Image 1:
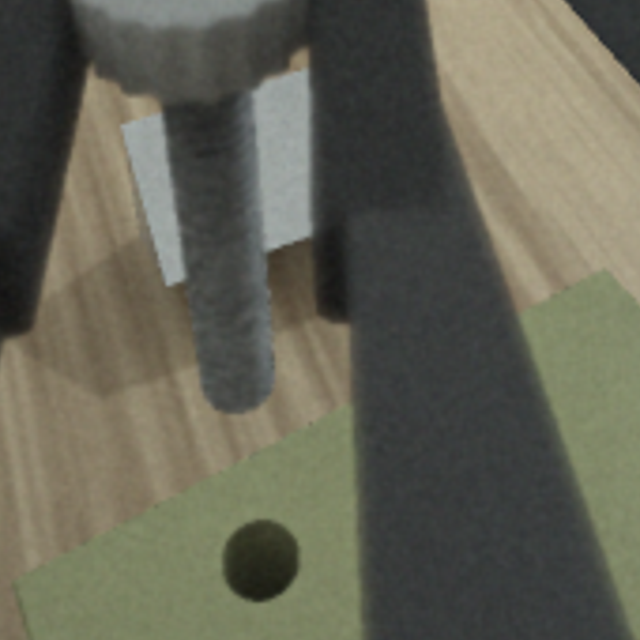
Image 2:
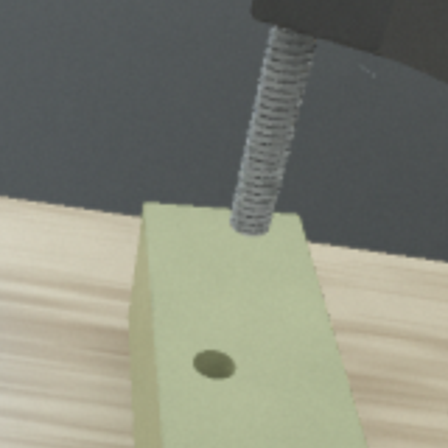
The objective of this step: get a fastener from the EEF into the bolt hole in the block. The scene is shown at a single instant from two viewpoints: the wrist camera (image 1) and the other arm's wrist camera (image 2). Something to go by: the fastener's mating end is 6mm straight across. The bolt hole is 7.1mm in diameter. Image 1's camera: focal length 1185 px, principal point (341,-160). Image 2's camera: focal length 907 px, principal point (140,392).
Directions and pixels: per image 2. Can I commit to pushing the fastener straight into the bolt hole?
Yes. It's lined up and straight, so slide it straight in.
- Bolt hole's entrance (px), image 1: (260,559)
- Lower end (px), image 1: (238,381)
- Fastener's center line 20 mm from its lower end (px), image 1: (218,203)
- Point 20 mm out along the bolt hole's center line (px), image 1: (246,428)
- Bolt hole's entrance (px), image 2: (214,364)
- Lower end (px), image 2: (248,226)
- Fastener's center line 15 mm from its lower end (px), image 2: (272,128)
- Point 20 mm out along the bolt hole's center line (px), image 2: (238,263)
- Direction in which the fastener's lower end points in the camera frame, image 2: [-0.12, 0.72, 0.68]
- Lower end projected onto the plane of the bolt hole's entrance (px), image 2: (215,365)
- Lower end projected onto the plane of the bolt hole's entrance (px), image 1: (258,563)
